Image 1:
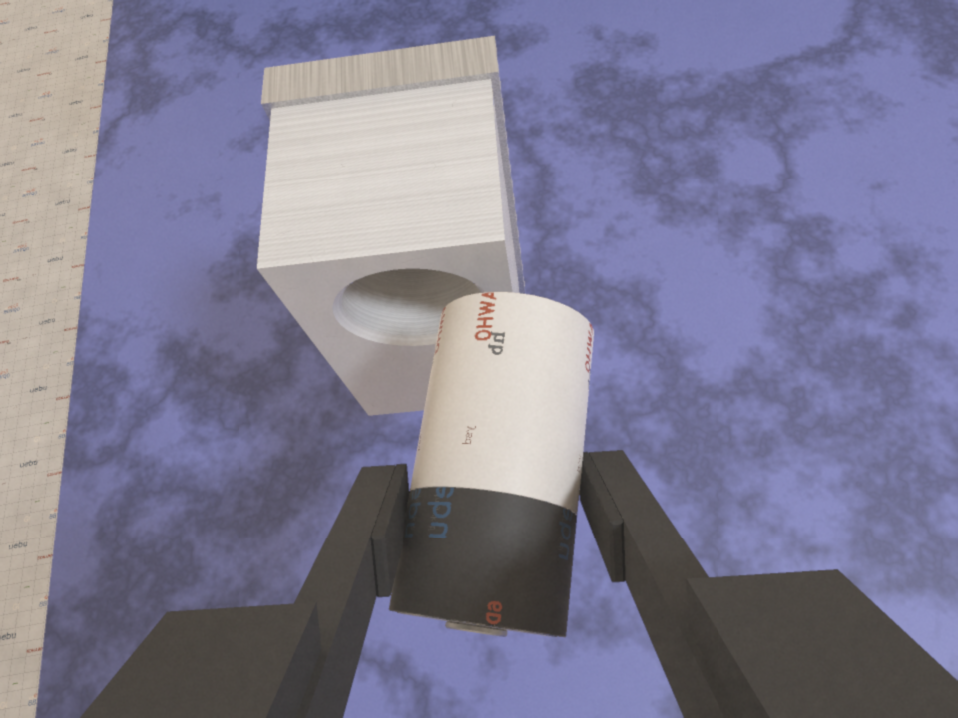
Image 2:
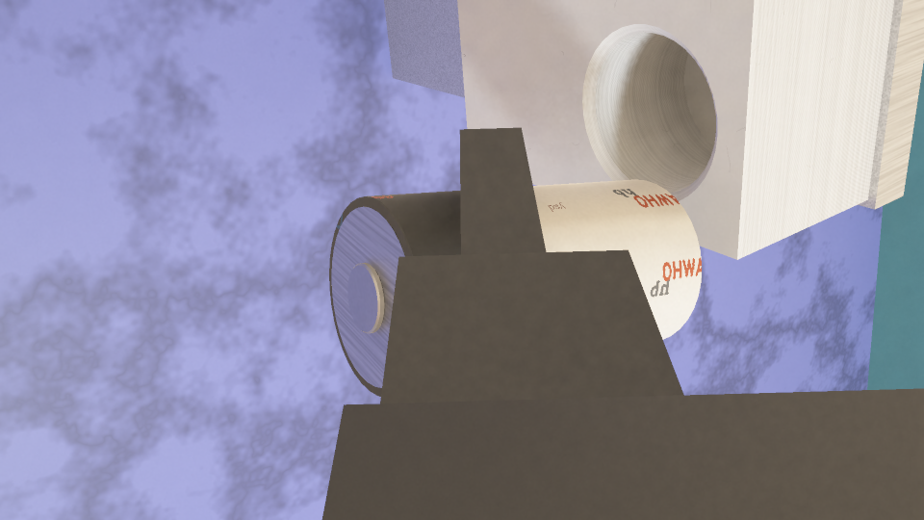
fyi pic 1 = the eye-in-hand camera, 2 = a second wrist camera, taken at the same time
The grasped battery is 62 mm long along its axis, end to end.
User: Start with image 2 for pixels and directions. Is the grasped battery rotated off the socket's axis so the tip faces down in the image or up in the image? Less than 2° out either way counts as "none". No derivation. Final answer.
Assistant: down
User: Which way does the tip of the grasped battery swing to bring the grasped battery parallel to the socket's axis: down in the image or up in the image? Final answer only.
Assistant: up
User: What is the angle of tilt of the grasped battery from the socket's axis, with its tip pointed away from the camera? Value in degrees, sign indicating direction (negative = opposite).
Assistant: 3
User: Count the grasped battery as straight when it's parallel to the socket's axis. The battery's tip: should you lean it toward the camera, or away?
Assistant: toward
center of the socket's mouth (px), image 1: (412, 311)
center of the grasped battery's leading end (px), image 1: (516, 326)
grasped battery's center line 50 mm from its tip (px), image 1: (484, 564)
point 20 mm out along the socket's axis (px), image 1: (414, 387)
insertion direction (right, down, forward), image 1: [-0.06, -0.90, 0.42]
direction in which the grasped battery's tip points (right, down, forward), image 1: [0.14, -0.92, 0.36]
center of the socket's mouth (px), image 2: (644, 117)
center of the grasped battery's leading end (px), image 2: (639, 261)
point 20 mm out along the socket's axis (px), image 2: (572, 138)
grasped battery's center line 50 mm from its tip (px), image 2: (427, 289)
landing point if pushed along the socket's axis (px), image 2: (683, 242)
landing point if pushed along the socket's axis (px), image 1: (512, 274)
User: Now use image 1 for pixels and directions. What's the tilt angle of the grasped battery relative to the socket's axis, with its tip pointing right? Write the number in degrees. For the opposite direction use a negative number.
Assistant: 11
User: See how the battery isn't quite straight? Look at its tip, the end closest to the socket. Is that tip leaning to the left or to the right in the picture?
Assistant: Right
